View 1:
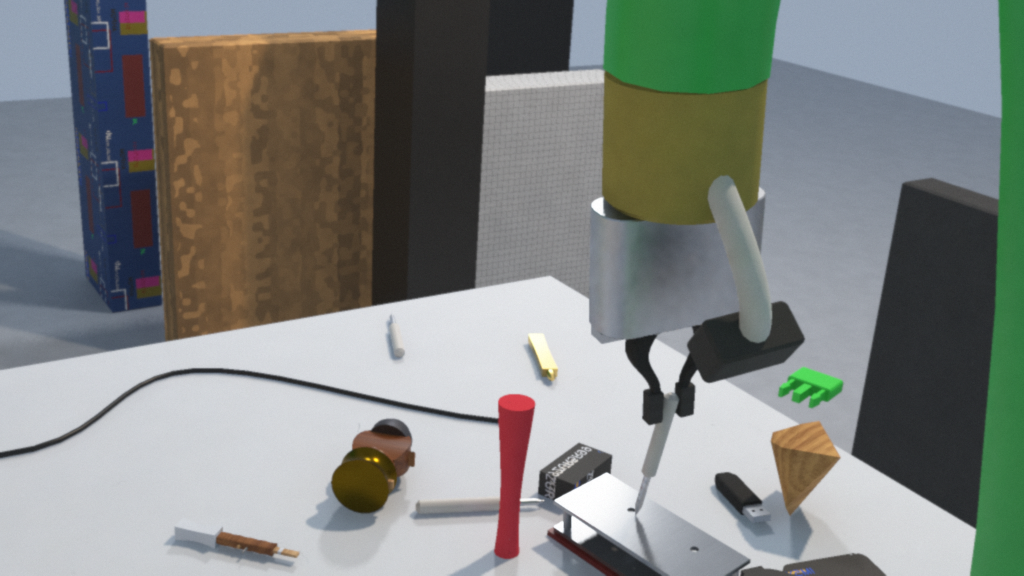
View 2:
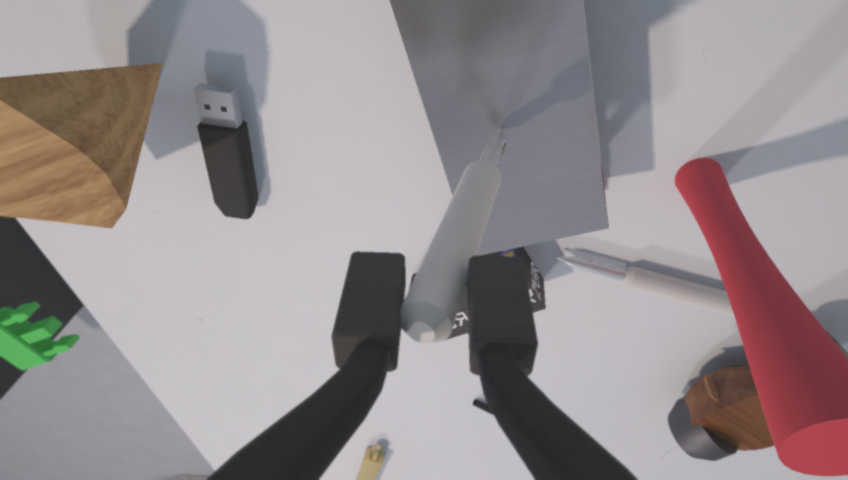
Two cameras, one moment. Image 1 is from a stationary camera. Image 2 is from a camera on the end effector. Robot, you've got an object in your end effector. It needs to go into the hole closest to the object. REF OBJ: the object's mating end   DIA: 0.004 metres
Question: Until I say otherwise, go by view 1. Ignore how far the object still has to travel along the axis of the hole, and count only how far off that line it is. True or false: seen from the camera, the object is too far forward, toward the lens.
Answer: True

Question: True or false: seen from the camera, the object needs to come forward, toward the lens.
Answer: False

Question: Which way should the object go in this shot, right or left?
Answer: It should go left.

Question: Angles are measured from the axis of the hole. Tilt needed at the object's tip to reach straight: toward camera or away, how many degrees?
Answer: Away, 4.5°

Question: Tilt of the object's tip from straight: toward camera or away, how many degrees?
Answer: Toward, 4.5°

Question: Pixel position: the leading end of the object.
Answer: [635, 515]

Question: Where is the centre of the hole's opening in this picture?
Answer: [631, 510]

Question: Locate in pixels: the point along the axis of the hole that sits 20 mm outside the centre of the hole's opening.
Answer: [632, 479]

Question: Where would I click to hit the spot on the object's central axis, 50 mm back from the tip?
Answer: [659, 436]

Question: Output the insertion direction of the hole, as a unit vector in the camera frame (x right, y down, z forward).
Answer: [0.01, 0.91, 0.42]

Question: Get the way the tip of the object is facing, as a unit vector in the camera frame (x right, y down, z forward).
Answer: [-0.22, 0.91, 0.37]

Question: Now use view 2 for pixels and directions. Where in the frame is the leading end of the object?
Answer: [501, 129]

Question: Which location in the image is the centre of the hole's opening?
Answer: [497, 147]

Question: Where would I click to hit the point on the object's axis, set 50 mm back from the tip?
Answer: [459, 234]

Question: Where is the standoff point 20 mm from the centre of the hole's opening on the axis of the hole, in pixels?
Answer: [504, 187]

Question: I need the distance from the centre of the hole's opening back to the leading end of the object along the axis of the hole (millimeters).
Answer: 0.2 mm

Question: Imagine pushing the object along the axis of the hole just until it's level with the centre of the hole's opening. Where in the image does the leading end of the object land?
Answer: [501, 128]

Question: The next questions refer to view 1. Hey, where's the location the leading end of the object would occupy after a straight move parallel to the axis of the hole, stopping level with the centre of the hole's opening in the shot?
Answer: [635, 515]
